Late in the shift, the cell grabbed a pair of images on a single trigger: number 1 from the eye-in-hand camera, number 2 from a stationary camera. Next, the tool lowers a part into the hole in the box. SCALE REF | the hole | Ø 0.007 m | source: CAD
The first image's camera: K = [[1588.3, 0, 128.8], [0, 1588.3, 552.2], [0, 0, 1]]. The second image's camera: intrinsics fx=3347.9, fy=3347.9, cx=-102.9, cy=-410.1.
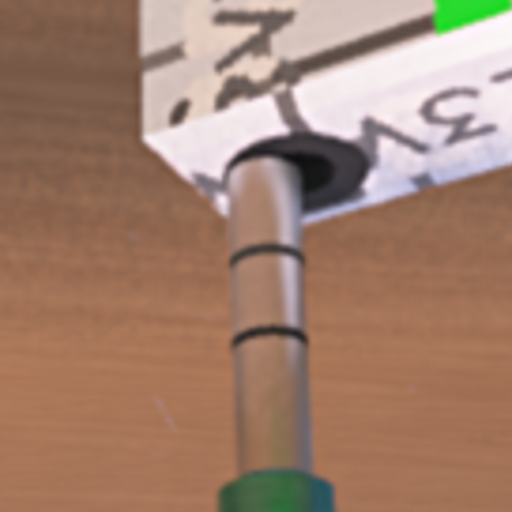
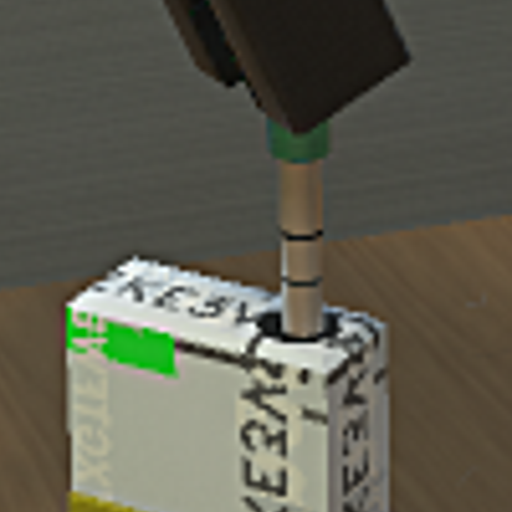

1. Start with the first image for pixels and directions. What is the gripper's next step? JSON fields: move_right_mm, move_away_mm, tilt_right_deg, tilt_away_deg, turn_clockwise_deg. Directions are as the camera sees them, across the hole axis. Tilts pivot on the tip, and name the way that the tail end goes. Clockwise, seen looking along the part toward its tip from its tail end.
{"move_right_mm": 2.9, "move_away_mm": 1.2, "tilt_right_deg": 0, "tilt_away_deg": 0, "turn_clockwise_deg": 0}
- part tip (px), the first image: (263, 169)
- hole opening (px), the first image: (296, 173)
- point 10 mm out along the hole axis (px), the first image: (301, 275)
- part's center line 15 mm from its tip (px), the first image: (269, 325)
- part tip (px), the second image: (303, 333)
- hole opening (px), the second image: (298, 325)
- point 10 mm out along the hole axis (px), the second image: (297, 265)
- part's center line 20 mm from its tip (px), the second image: (300, 211)
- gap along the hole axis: 0.1 mm
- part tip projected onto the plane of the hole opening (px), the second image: (303, 334)
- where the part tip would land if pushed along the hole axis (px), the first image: (263, 167)
